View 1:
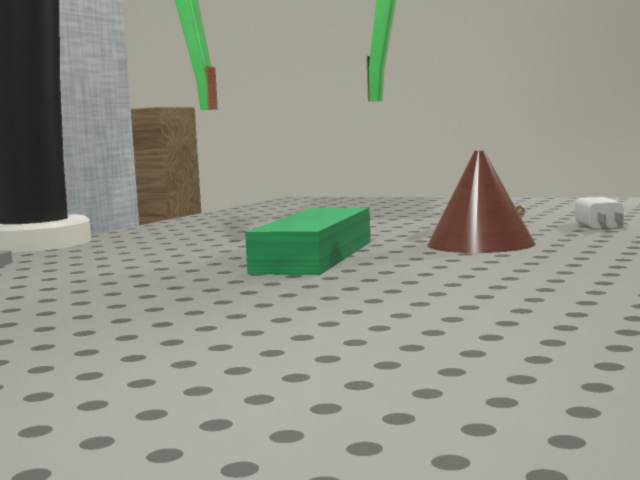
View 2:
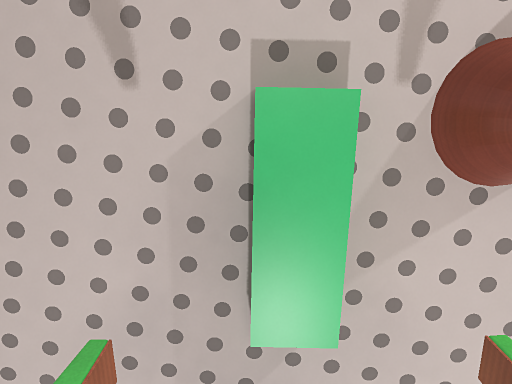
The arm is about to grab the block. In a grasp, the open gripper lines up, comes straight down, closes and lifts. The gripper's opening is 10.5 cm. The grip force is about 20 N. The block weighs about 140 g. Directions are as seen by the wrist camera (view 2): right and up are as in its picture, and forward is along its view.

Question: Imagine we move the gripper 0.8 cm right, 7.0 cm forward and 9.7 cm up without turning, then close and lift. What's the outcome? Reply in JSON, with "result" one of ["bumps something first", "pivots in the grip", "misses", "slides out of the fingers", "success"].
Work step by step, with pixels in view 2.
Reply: Open fingertips: [188, 91] and [407, 87]
Their height above the table: 0.8 cm
Way in: clear.
The fingers overlap it by 1.8 cm from their tips.
Width at the pads: 4.5 cm
Once gripped, the pads press on it head-on.
Weight: about 140 g
Center of mass: [297, 221], 6.4 cm horizontally from the middle of where it's gripped
The pads can hold that.
Answer: {"result": "success"}
